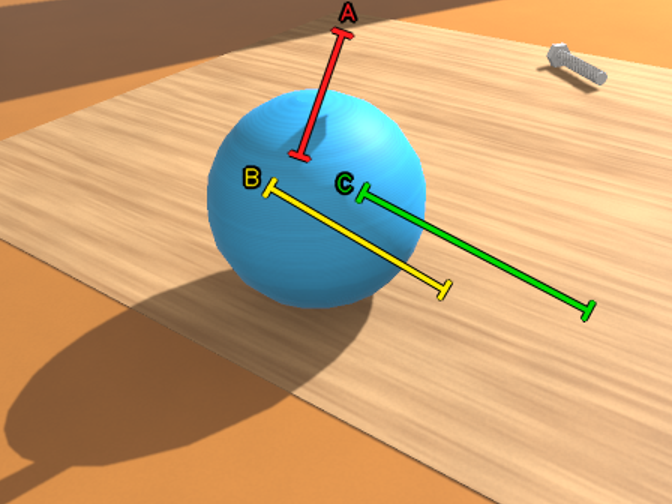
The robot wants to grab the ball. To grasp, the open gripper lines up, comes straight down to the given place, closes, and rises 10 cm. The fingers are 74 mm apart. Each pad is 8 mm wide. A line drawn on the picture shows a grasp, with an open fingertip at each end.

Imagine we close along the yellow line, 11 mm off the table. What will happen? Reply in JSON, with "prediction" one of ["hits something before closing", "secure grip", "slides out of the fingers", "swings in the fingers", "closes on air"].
{"prediction": "secure grip"}
